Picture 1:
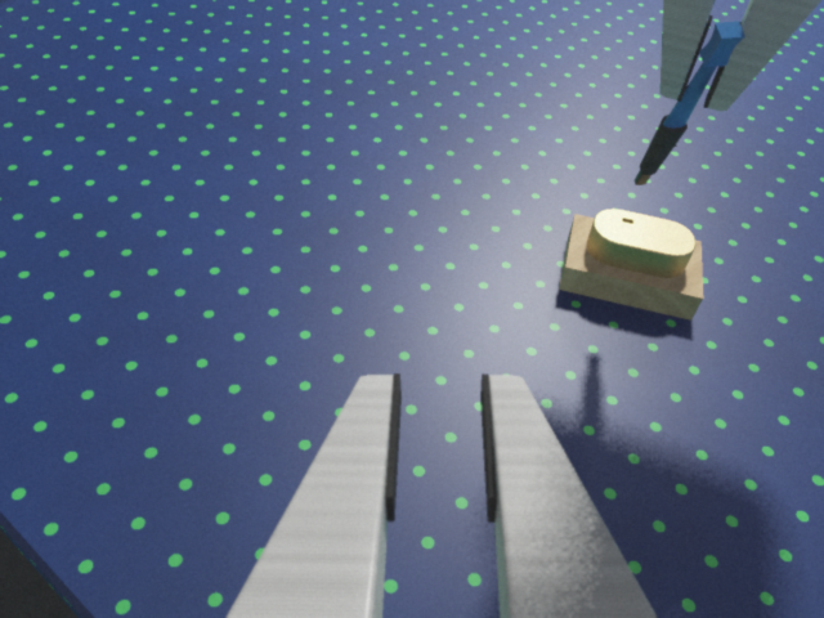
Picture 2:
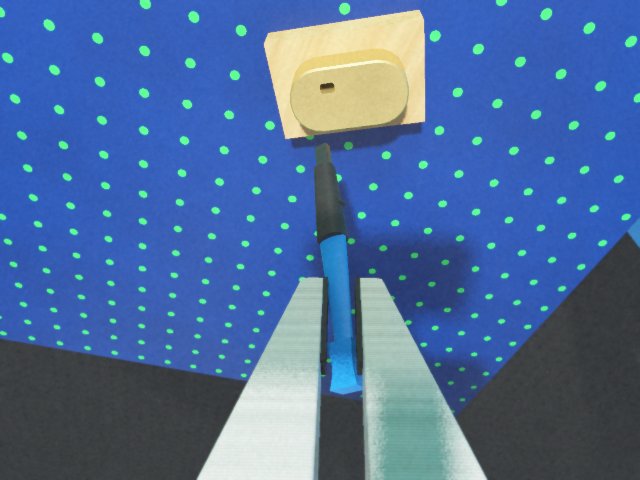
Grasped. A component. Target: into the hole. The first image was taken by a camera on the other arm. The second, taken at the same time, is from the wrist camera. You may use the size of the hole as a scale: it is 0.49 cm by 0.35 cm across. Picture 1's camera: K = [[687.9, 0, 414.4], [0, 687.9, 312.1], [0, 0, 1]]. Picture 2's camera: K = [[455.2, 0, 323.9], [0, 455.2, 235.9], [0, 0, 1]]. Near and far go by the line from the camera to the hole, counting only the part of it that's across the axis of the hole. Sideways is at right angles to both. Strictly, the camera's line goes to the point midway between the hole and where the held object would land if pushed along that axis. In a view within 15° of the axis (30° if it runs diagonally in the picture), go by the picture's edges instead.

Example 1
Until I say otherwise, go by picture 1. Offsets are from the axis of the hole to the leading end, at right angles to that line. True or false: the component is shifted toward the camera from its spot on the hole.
True

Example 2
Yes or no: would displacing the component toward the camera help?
No

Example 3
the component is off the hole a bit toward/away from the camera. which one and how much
toward, 8.9 mm

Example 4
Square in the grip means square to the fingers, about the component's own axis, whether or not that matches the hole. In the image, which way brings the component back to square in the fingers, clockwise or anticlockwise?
clockwise

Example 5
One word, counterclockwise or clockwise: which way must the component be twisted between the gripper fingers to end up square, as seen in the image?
clockwise

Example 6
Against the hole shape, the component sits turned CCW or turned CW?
CCW

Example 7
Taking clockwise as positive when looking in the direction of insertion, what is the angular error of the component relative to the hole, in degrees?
-24°

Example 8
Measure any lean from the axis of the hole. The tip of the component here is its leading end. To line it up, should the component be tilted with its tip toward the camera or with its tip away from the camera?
Tilt it 19° with its tip toward the camera.

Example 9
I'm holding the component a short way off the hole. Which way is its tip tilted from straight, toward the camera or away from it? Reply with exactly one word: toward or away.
away

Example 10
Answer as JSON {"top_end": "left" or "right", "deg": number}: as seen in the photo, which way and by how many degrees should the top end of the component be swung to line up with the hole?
{"top_end": "left", "deg": 7}

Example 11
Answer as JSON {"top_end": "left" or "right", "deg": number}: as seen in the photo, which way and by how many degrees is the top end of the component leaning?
{"top_end": "right", "deg": 7}

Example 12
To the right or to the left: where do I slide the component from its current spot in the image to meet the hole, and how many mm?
To the right, 0.9 mm

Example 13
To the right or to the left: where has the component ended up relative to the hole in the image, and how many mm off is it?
To the left, 0.9 mm

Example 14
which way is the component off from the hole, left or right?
left
